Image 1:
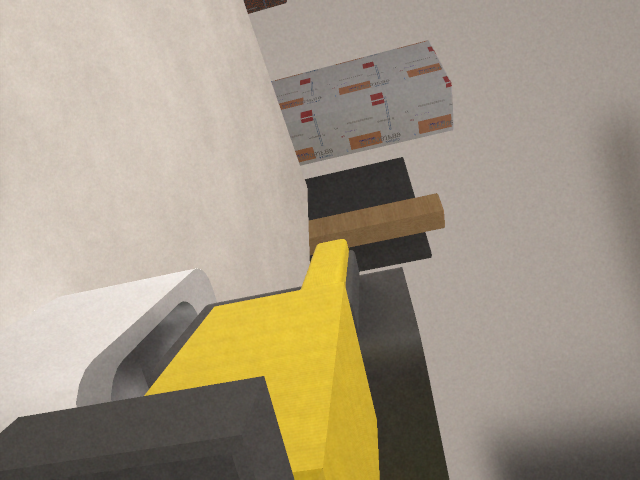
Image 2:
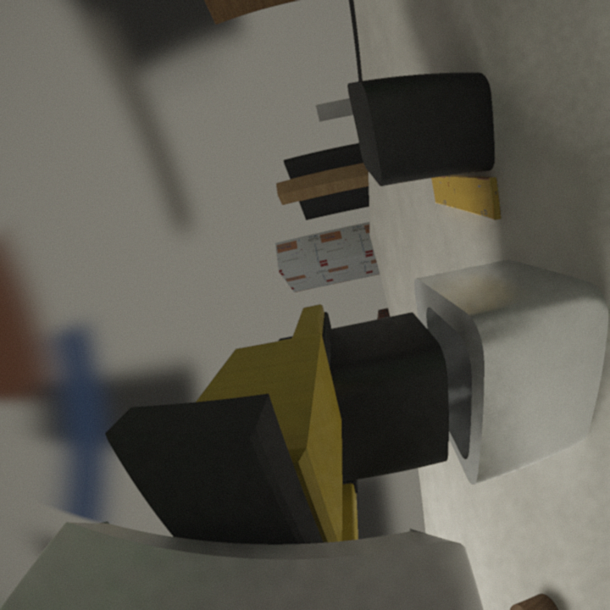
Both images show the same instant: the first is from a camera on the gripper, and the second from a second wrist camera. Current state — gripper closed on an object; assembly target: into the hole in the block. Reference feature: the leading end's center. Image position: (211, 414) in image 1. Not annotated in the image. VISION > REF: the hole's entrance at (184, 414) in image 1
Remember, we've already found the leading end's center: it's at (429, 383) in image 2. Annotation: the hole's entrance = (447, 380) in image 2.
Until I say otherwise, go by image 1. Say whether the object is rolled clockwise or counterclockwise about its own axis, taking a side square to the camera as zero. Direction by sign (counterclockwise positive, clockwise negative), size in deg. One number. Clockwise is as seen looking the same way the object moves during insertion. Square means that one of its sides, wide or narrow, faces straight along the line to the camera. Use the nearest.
32
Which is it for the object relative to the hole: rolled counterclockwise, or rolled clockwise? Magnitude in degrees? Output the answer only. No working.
0°
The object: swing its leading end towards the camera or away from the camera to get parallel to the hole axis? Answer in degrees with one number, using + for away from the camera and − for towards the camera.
0
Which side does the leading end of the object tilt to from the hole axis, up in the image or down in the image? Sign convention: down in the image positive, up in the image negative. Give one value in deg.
0
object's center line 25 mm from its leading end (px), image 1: (296, 401)
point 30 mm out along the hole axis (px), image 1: (284, 398)
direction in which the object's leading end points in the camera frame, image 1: [-0.97, 0.20, 0.14]
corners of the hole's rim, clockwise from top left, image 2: (424, 301), (470, 345), (467, 469), (433, 399)
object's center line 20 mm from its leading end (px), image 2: (383, 393)
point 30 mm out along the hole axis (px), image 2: (379, 395)
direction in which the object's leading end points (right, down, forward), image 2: [0.97, -0.20, -0.14]
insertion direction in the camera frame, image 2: [0.97, -0.20, -0.14]
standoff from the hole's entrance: 8.3 mm
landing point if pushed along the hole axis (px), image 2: (448, 378)
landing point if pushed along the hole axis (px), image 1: (184, 419)
